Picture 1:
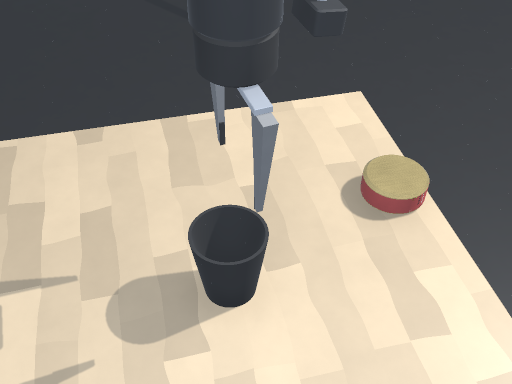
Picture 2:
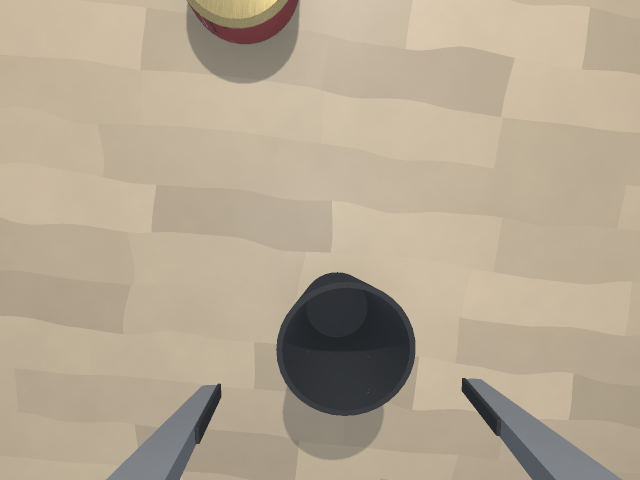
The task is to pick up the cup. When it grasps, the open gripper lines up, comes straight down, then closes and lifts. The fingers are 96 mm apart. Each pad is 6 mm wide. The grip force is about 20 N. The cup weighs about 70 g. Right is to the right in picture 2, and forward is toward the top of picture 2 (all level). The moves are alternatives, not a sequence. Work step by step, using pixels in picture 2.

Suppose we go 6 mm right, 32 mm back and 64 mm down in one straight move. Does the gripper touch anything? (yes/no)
Path of the gripper's tip: (342, 387) to (343, 382)
Height above the table: 160 mm to 96 mm
Nothing is in the way.
Answer: no

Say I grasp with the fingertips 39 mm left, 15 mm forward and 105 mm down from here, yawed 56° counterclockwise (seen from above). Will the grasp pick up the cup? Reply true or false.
Open fingertips: (237, 343) and (311, 228)
Their height above the table: 54 mm
Way in: clear.
Between the pads: nothing. They close 11 mm to the side of it.
Answer: false
